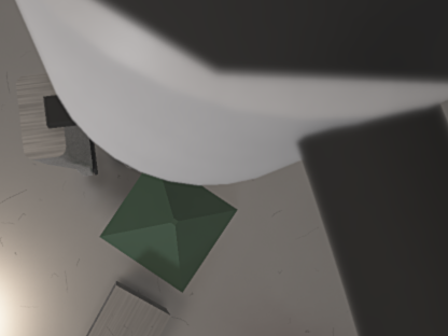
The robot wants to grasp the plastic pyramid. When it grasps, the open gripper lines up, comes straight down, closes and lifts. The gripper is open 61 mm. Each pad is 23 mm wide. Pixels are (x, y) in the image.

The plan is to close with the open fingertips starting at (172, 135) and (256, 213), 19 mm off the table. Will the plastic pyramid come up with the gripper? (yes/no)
no
